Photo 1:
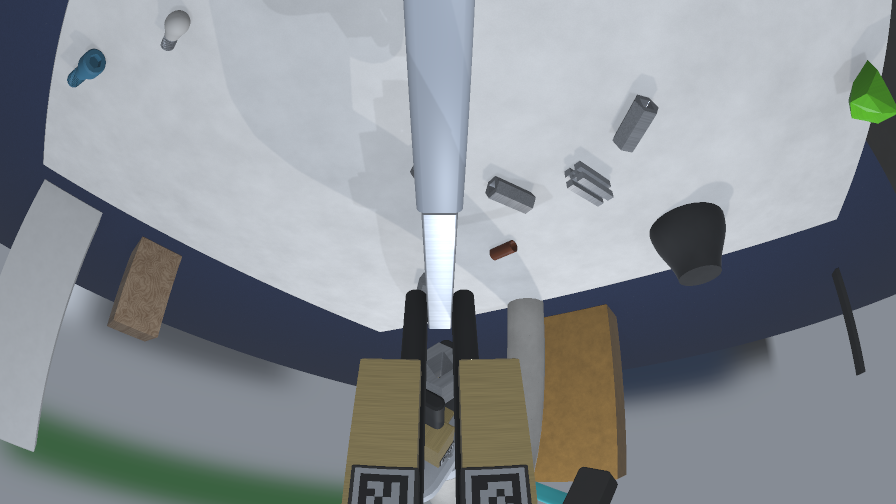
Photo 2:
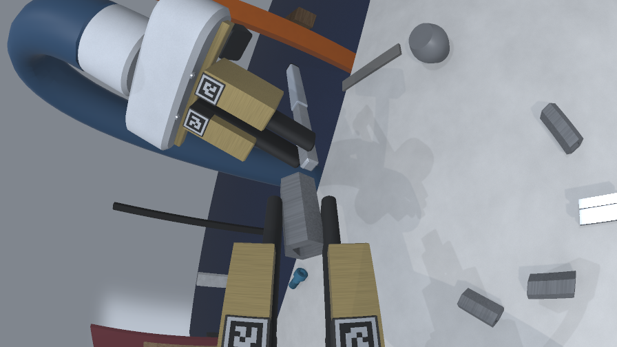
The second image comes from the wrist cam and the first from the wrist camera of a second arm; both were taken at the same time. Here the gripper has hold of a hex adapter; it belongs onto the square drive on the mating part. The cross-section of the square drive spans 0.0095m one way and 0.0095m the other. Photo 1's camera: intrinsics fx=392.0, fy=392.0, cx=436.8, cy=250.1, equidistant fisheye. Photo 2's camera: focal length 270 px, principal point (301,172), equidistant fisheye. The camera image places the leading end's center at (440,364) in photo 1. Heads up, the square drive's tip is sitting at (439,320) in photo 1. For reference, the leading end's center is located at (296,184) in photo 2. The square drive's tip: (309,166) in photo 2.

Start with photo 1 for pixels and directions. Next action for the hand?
Twist the hex adapter 34° counterclockwise, as seen from its tail end. Shift the hex adapter 12.7 mm away from the camera. Then guide it straight on.
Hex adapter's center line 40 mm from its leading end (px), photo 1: (438,385)
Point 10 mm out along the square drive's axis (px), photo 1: (439,329)
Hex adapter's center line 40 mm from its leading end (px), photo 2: (304,242)
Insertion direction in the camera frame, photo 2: [-0.10, -0.70, 0.70]
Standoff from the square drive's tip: 21.9 mm
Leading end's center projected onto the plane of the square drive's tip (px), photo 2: (294,160)
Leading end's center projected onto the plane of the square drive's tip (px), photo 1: (440,348)
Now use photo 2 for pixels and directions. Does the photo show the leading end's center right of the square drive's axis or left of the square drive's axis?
Left
